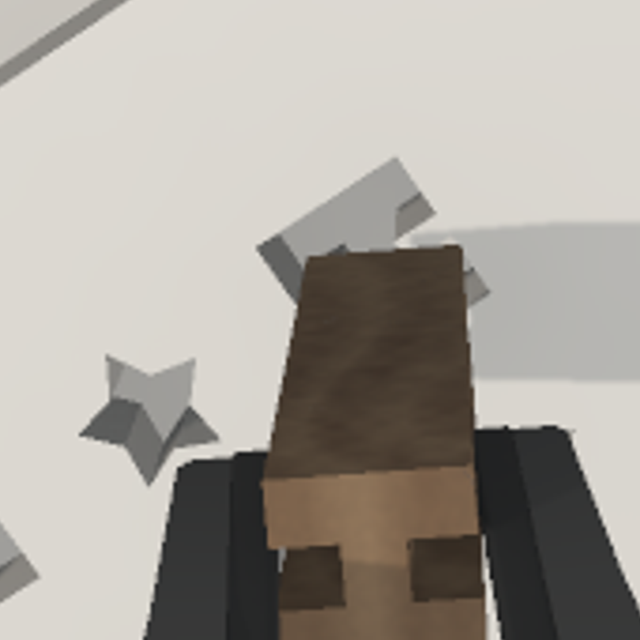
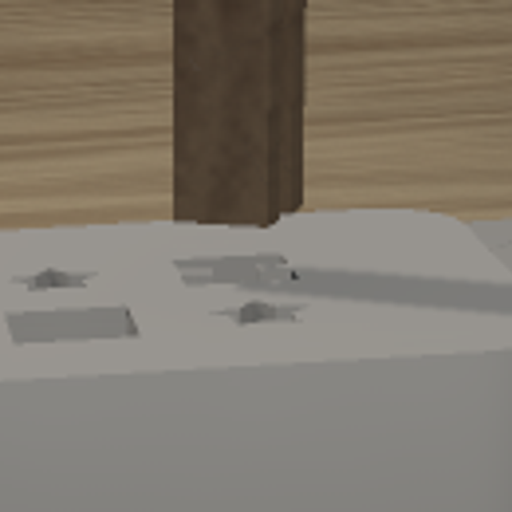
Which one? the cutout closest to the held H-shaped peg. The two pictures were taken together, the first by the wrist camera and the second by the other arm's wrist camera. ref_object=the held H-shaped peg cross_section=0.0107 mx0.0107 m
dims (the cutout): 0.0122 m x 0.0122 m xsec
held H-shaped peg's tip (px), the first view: (390, 325)
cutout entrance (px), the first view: (373, 270)
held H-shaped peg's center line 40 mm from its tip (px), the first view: (378, 538)
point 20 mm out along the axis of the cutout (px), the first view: (363, 357)
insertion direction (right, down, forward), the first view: [0.03, -0.18, 0.98]
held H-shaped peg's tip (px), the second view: (237, 214)
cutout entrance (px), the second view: (234, 269)
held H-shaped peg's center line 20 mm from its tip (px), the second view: (239, 22)
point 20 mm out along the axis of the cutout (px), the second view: (233, 81)
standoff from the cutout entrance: 6.4 mm
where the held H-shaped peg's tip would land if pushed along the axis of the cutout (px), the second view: (237, 274)
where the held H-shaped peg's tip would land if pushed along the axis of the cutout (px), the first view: (392, 298)
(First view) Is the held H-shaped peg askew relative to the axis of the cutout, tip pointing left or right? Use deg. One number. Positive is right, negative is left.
0
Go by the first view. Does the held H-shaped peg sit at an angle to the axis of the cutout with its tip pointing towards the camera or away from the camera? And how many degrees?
away, 1°
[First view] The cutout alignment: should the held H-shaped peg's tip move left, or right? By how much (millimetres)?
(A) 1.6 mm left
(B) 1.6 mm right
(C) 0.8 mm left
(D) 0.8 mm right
A
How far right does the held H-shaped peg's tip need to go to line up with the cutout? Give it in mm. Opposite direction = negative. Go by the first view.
-1.6
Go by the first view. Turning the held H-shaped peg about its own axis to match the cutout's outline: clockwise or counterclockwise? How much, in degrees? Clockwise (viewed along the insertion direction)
counterclockwise, 29°
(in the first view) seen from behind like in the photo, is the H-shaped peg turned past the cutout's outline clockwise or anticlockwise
clockwise
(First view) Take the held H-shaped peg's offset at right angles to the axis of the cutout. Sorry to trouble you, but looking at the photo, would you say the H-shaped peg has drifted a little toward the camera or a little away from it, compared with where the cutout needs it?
away
